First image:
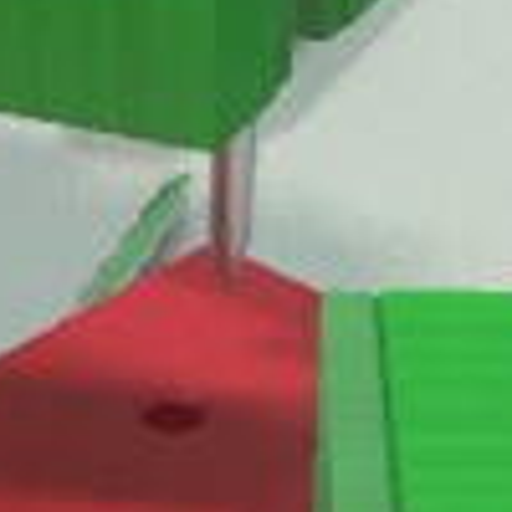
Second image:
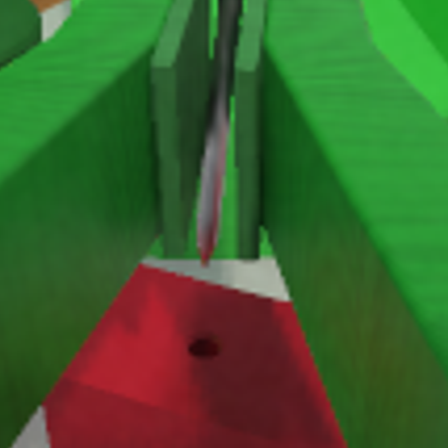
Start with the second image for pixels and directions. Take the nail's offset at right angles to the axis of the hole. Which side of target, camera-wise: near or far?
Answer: Far.
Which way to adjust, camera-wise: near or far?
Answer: Near.
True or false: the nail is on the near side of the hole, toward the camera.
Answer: False
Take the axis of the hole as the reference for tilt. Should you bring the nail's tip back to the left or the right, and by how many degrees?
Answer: The right, 5°
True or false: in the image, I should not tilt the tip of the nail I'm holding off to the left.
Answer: True
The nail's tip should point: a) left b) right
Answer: b
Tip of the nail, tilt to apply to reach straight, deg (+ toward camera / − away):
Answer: -3°
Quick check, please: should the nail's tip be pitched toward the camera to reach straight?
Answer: No
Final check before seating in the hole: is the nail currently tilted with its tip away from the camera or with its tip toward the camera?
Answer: It is tilted with its tip 3° toward the camera.
